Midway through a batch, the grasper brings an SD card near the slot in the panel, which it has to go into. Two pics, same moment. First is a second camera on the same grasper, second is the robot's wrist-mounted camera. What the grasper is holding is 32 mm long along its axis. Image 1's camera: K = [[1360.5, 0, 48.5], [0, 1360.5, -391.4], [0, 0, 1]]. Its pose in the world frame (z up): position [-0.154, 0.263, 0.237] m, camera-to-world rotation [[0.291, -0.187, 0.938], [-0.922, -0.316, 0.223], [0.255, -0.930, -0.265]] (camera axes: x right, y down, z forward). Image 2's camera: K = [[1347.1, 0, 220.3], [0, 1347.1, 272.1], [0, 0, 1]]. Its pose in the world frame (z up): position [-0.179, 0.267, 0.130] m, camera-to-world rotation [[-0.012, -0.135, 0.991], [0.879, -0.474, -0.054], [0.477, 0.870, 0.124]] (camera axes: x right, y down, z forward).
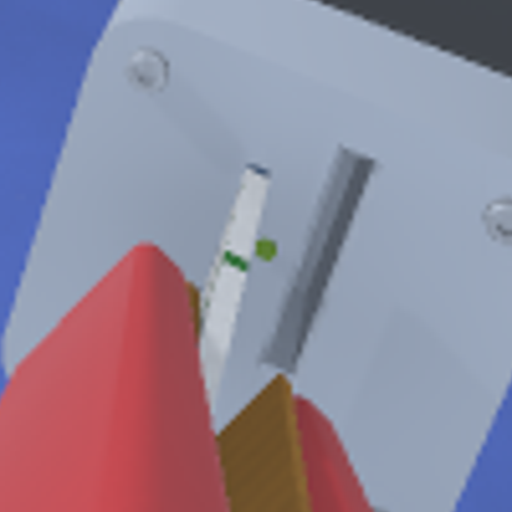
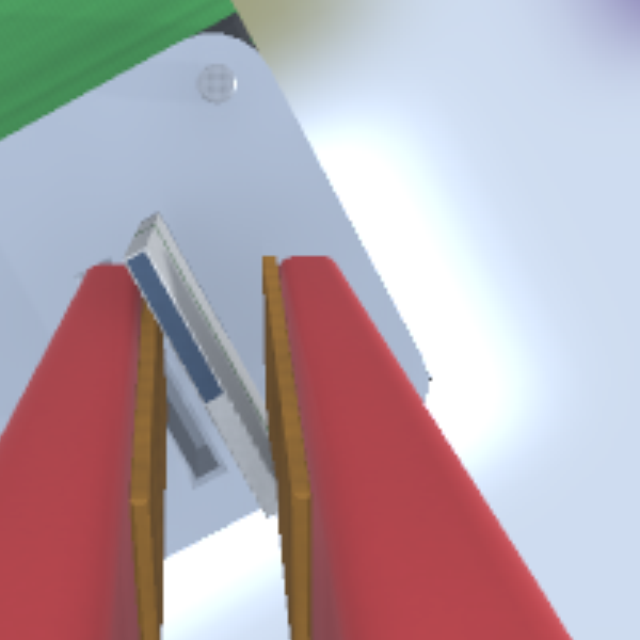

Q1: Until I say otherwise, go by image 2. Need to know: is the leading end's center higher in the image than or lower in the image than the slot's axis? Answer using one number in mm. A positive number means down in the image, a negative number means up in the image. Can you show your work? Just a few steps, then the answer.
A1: Leading end at (206, 318), slot at (152, 374)
Gap along the axis ≈ 2.0 mm
Pushed straight in, it lands at (206, 315)
Its miss has a component of 59.3 px up in the image
Scale that way ≈ 9.39 px/mm
Offset = 59.3 / 9.39 = 6.3 mm
So: -6.3
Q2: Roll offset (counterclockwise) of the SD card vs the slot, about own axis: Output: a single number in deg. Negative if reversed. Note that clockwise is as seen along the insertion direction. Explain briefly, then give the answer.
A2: Across its leading end, its midline runs from (197, 323) to (215, 313)
Matched to the slot, that would run from (197, 323) to (215, 313)
So it's rolled about 0°
So: 0
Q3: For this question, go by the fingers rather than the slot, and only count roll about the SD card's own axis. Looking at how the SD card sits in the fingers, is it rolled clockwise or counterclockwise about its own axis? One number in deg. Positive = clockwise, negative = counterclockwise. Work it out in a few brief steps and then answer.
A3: Across its leading end, its midline runs from (197, 323) to (215, 313)
Square in the fingers, that would run from (196, 318) to (216, 317)
So it's rolled about 26° counterclockwise
So: -26
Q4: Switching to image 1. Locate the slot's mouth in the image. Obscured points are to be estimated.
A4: (316, 270)
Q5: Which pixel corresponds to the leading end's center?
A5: (222, 271)
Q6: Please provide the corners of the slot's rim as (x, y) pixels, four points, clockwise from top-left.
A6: (343, 154), (373, 167), (291, 380), (263, 367)
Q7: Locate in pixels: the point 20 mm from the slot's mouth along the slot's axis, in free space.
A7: (289, 432)
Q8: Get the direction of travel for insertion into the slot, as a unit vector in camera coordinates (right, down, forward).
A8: [0.29, -0.19, 0.94]
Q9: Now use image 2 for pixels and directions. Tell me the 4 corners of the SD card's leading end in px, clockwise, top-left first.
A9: (141, 221), (159, 211), (270, 413), (252, 422)
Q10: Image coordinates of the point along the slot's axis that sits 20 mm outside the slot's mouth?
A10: (143, 421)
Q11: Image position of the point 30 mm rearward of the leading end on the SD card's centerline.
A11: (207, 380)
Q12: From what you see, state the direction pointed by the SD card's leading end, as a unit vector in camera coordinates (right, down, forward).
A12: [-0.01, -0.13, 0.99]
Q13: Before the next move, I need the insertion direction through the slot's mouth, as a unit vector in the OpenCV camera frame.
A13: [-0.01, -0.14, 0.99]
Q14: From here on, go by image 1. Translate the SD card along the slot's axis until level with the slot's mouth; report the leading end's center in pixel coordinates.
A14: (225, 258)
